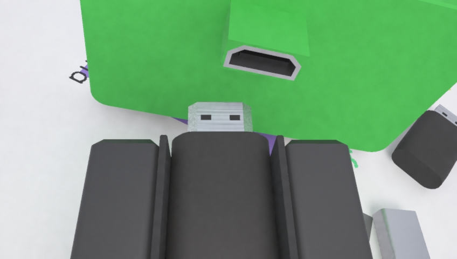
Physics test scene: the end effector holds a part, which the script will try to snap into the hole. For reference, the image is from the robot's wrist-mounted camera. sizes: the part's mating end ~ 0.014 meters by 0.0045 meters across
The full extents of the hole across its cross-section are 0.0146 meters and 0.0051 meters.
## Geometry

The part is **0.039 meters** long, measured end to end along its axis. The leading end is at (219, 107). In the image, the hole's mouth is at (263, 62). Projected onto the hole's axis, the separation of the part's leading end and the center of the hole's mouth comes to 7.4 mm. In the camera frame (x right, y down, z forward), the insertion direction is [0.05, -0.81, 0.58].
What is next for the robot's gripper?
Tilt the part's tail end 5° left and 4° toward the camera, pivoting on its leading end. Turn it 10° clockwise, as seen from its tail end. Shift the part 9.3 mm right and 7.1 mm toward the camera. Then guide it straight in.
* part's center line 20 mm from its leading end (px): (221, 190)
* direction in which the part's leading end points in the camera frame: [-0.03, -0.86, 0.52]
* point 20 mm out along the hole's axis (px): (263, 137)
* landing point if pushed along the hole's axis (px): (221, 82)
